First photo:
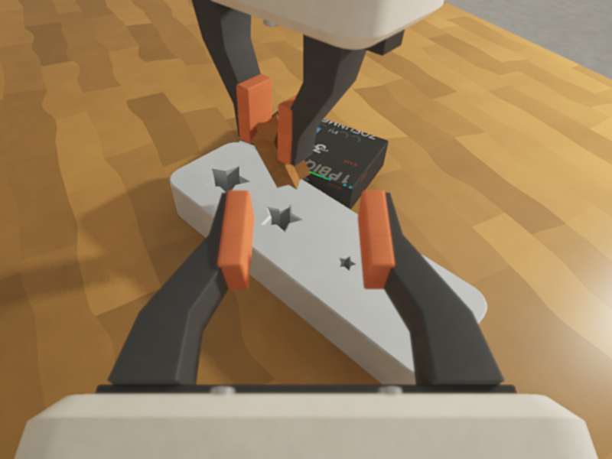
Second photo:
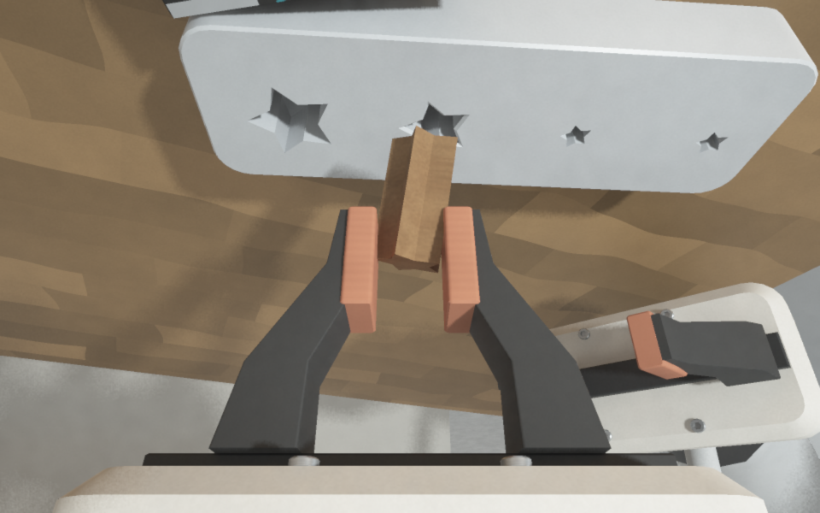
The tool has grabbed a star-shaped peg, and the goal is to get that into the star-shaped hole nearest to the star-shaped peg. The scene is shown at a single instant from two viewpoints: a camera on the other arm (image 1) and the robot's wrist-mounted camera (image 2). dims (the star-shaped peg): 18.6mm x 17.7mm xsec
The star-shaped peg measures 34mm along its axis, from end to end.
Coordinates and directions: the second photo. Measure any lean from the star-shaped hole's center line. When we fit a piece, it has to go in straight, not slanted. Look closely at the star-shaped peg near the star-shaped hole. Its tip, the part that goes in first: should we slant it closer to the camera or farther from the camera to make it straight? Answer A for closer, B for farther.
B

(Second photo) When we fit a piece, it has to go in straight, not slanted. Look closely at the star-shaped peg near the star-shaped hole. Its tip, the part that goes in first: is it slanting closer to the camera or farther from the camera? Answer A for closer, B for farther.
A

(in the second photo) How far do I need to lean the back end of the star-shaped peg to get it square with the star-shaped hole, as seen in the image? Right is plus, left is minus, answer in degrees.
10°

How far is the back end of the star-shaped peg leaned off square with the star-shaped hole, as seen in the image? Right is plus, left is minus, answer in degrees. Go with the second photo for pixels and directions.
-10°

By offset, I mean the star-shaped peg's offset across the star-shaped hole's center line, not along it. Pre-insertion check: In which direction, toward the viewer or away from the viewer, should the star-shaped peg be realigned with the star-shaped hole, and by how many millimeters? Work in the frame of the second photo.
Away from the viewer, 12.6 mm

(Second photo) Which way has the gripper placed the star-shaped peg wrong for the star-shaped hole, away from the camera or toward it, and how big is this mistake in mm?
Toward the camera, 12.6 mm.

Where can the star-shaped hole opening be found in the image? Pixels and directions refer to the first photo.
(281, 217)

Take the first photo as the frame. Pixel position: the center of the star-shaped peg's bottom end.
(292, 177)

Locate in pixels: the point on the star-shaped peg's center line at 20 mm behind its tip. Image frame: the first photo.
(279, 150)

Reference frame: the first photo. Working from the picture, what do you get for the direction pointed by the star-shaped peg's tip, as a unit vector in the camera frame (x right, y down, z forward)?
[0.28, 0.53, 0.80]

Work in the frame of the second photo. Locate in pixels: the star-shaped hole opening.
(436, 130)

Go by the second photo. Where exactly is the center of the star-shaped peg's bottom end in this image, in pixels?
(427, 143)

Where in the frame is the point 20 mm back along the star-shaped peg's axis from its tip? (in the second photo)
(416, 212)

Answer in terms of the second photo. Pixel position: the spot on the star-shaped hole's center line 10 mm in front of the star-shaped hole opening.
(437, 153)

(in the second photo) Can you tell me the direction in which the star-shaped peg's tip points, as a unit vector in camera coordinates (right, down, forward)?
[0.15, -0.96, 0.23]

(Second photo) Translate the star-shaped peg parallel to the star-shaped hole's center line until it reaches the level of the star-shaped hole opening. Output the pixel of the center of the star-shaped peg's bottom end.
(426, 98)

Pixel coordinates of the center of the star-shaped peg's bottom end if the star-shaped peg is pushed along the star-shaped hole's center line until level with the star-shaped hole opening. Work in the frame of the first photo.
(291, 202)
